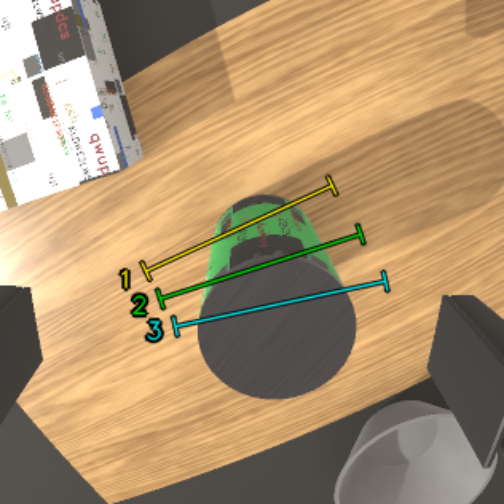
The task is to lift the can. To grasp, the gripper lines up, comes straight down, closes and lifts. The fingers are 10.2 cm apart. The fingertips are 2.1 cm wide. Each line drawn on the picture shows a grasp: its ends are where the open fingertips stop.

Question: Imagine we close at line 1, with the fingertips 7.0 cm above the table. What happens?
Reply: A finger catches its edge, and pushes it aside.
